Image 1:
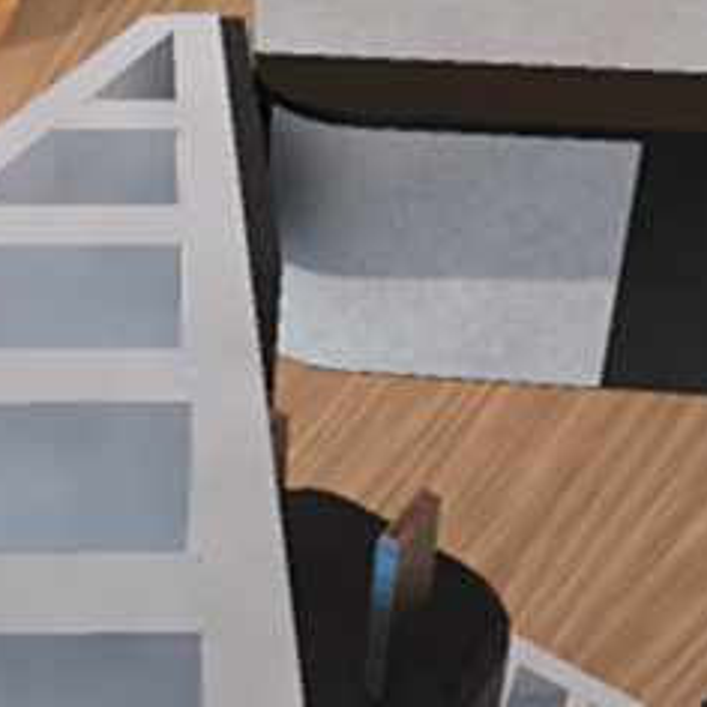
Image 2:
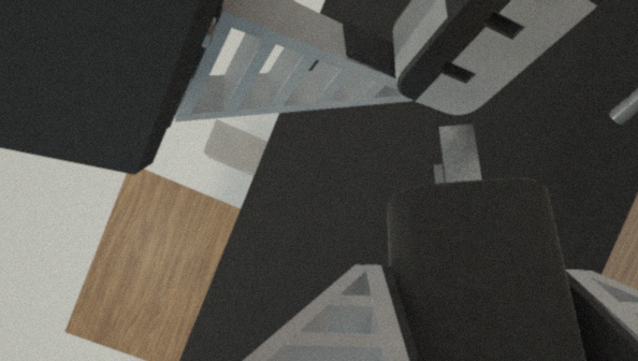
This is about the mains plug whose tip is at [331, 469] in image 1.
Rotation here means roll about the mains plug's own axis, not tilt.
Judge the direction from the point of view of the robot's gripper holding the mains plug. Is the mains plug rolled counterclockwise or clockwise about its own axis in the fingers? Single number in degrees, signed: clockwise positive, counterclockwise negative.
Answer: -10
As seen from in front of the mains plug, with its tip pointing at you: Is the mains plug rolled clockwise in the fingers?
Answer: yes
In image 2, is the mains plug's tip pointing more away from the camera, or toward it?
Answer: away
